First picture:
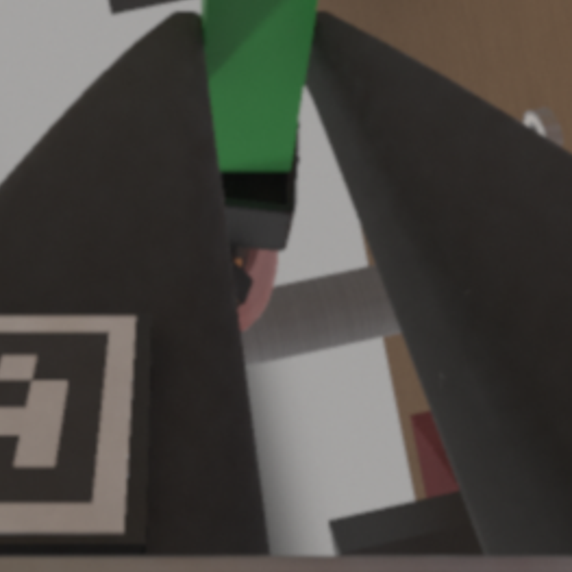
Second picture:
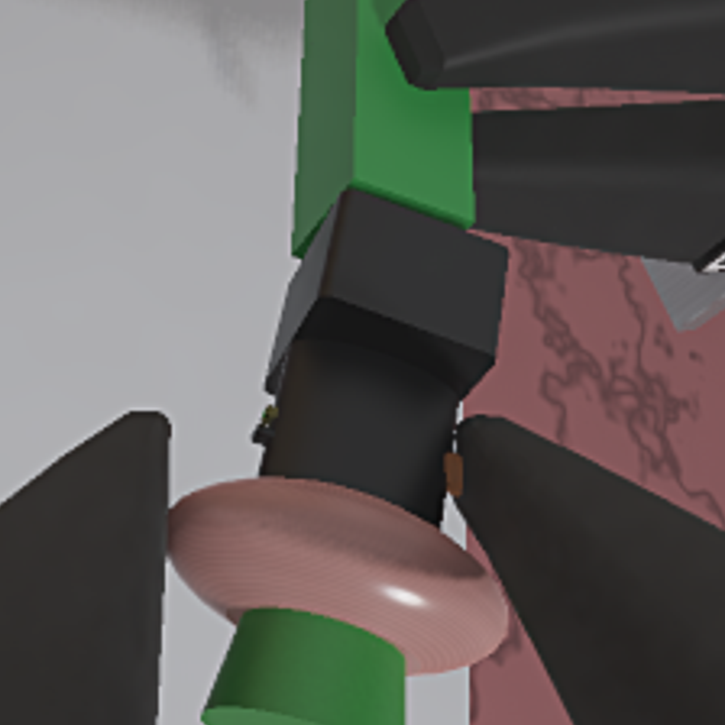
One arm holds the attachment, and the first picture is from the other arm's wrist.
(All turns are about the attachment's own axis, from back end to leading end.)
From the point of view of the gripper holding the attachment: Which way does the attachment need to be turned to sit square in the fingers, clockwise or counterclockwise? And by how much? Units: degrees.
Counterclockwise, 15 degrees
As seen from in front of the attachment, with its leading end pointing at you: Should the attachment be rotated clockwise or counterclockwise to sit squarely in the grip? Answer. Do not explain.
Clockwise
